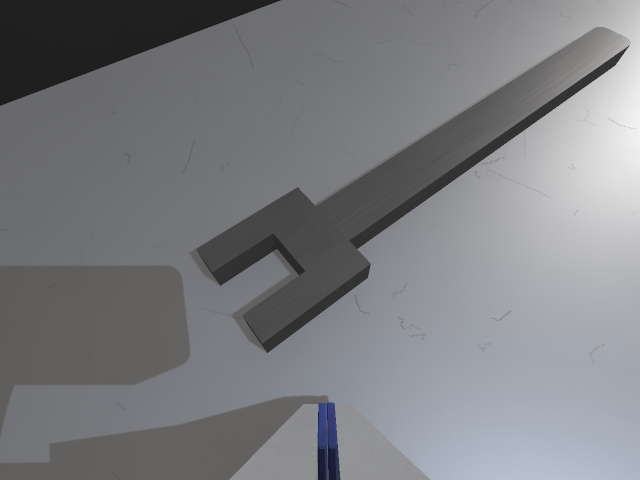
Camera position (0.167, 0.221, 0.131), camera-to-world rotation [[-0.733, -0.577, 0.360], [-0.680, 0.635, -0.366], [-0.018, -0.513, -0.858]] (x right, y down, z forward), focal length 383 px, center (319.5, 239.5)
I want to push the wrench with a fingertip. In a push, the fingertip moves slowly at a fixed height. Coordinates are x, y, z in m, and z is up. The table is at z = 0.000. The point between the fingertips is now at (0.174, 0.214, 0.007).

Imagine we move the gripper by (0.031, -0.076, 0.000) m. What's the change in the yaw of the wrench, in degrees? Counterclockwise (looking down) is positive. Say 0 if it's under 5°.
0
